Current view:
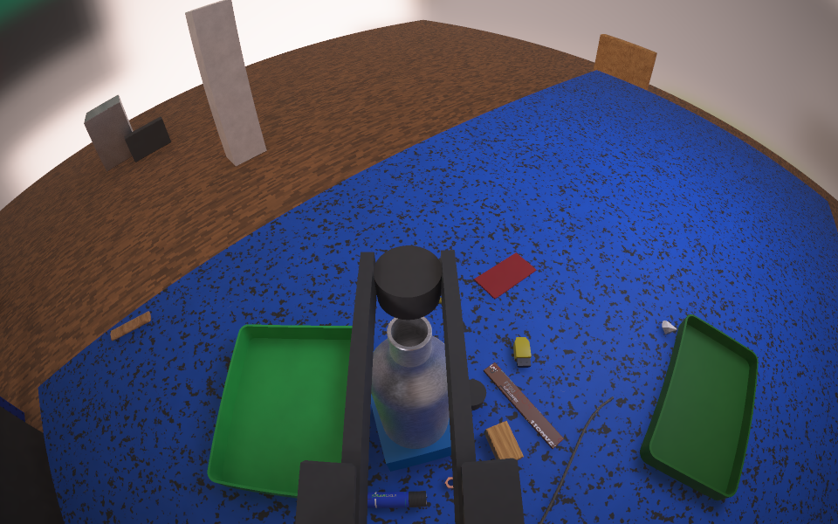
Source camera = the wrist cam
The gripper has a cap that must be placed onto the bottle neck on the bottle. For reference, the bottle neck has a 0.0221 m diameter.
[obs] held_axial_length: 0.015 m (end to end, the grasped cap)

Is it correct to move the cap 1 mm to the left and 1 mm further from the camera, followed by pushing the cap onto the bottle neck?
Yes. It's already straight, so go ahead.
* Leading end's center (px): [408, 293]
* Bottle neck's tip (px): [409, 330]
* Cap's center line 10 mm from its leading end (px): [408, 278]
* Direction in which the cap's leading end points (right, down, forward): [0.01, 0.68, 0.74]
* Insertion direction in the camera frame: [0.01, 0.68, 0.74]
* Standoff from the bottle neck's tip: 30 mm
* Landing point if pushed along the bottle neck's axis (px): [411, 331]
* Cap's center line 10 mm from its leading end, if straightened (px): [408, 278]
